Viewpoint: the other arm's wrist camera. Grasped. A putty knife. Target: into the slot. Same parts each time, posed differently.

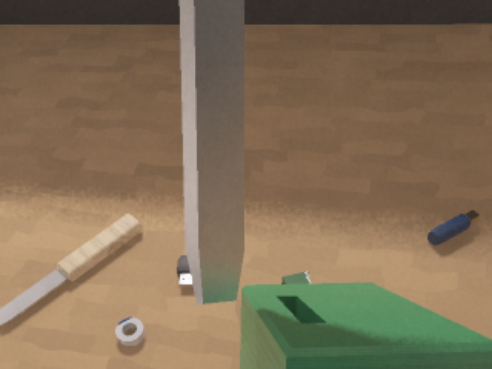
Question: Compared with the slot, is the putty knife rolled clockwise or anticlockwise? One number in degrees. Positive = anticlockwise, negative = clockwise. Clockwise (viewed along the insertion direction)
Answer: -30.1

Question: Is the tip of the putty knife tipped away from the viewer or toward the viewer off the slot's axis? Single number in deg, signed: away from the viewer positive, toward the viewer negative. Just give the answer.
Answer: -10.7
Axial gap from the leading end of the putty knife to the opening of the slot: 1 mm

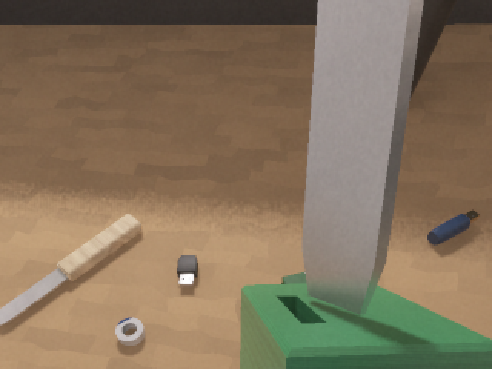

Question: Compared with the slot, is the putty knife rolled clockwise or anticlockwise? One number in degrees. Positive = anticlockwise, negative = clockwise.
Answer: 21.8

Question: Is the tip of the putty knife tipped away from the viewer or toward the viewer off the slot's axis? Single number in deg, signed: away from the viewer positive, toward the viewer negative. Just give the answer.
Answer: 2.8
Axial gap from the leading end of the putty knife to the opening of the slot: 1 mm

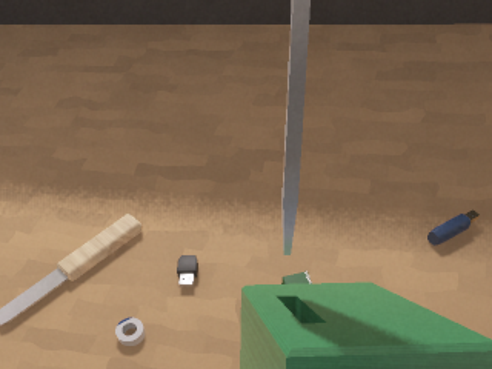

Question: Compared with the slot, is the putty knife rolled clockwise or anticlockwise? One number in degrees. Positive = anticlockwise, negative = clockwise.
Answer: -11.7

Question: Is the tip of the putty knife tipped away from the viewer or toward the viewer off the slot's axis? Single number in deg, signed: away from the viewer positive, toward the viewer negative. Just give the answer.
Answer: 0.0
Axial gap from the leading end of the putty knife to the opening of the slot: 9 mm

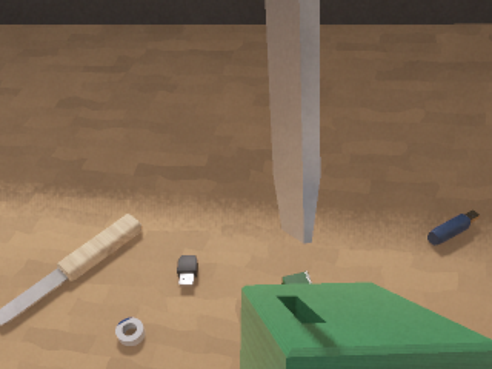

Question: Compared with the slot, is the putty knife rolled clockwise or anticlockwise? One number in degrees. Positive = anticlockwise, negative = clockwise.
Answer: 0.9

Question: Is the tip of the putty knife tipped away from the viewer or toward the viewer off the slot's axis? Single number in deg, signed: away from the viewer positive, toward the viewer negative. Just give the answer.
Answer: 5.2
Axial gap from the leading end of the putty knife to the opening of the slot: 12 mm

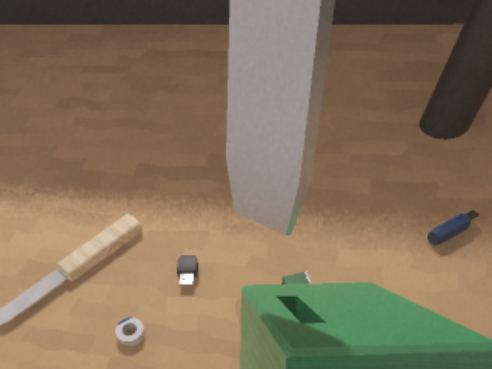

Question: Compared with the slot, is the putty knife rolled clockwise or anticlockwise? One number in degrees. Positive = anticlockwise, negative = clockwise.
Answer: 29.5

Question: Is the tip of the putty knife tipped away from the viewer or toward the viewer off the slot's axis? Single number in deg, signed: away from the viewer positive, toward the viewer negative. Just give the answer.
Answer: 14.3
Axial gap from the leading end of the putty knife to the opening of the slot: 13 mm

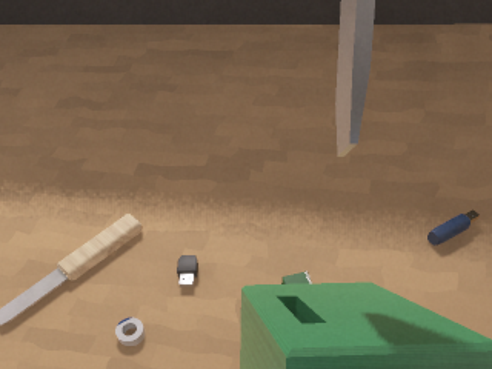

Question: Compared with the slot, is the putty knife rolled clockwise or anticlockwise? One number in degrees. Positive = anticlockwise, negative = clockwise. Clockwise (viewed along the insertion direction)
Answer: -11.7

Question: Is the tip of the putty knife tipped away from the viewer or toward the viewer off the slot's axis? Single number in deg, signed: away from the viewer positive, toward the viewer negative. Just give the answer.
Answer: -3.5
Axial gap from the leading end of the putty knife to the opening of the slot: 23 mm

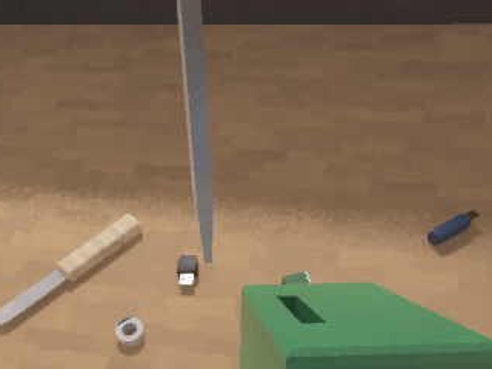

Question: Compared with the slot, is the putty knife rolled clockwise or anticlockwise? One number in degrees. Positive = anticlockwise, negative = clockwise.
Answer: 0.0

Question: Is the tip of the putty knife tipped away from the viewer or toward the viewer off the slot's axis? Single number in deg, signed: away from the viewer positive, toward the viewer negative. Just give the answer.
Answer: 11.6
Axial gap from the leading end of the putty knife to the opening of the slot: 10 mm

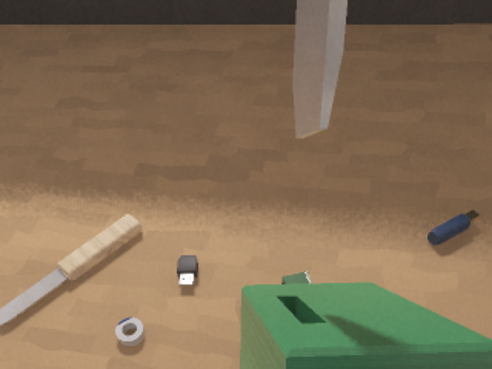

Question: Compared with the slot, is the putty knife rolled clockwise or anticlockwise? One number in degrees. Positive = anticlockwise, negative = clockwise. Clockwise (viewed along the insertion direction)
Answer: 0.0

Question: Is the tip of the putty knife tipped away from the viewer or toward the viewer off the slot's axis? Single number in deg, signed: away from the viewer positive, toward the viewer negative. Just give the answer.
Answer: 0.0
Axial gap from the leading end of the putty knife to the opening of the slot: 26 mm
